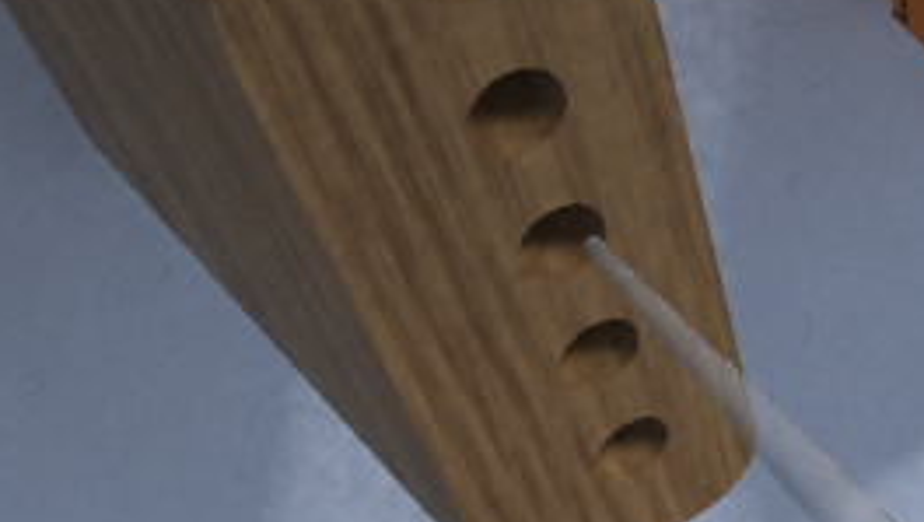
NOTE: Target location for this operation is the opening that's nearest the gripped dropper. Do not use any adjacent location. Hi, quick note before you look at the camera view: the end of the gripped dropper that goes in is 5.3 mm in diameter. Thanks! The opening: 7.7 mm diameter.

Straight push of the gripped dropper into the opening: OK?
No. Swing the gripped dropper's rear end 6 degrees toward the viewer, pivoting on its tip. Shift the gripped dropper 3 mm to the right and 4 mm away from the viewer. Then guide it straight in.
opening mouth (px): (517, 114)
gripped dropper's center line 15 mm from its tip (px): (732, 394)
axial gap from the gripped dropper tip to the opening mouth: 15 mm
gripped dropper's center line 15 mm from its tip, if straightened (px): (728, 381)
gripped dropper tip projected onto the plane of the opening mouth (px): (458, 109)
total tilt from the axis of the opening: 6 degrees
